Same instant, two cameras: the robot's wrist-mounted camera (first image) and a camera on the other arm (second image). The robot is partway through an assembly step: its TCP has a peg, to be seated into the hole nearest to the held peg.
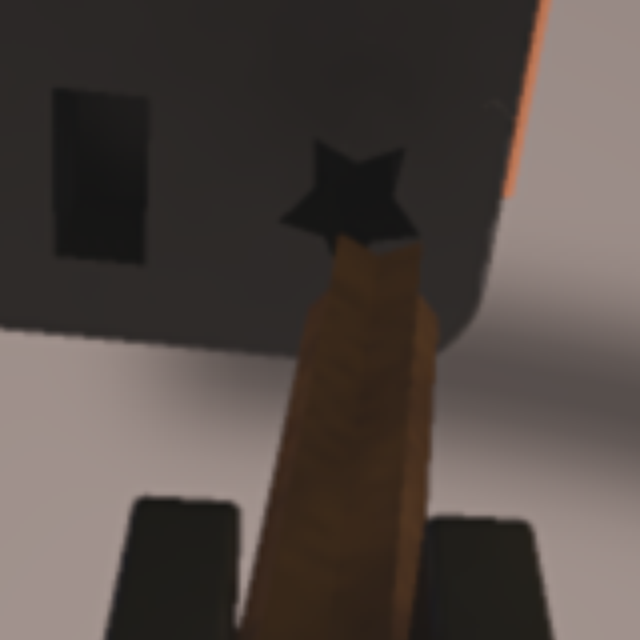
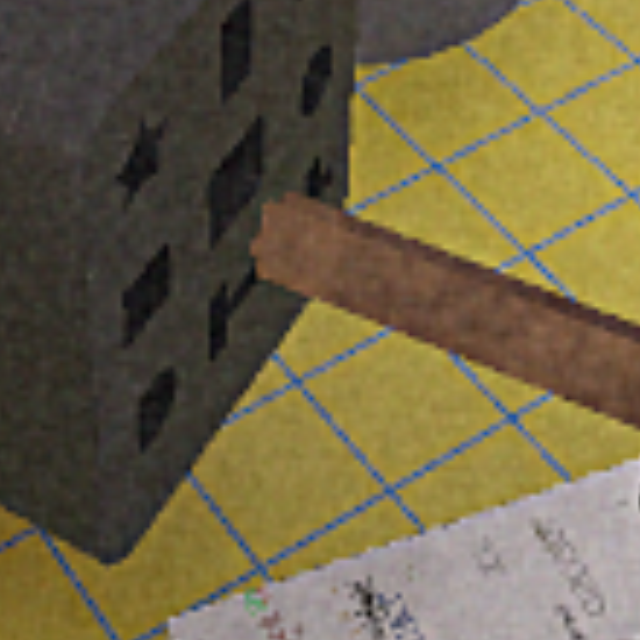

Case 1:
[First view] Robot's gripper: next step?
Swing the peg's tail end 4.0° right, pivoting on its leading end. Roll it 2.1° clockwise, as seen from its tail end. Move the peg 2.1 mm left. Then slide it straight in.
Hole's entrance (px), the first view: [352, 205]
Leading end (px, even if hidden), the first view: [375, 290]
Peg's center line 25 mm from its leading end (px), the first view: [358, 416]
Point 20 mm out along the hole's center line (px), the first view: [353, 285]
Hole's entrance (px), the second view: [142, 160]
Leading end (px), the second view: [265, 230]
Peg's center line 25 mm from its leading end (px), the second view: [442, 299]
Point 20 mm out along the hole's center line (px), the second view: [268, 217]
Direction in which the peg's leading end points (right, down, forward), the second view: [-0.88, -0.29, 0.39]
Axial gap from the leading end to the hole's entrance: 20.7 mm
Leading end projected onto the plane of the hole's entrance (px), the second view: [134, 170]
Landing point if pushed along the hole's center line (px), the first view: [372, 207]
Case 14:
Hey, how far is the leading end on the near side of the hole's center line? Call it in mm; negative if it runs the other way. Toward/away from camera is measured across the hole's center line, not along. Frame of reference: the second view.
1.2
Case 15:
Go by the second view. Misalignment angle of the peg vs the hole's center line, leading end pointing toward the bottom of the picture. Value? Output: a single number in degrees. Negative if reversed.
3.0
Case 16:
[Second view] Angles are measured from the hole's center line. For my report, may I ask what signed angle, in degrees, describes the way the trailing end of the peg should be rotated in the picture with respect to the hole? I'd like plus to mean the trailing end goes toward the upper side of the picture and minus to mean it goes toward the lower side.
-3.0°
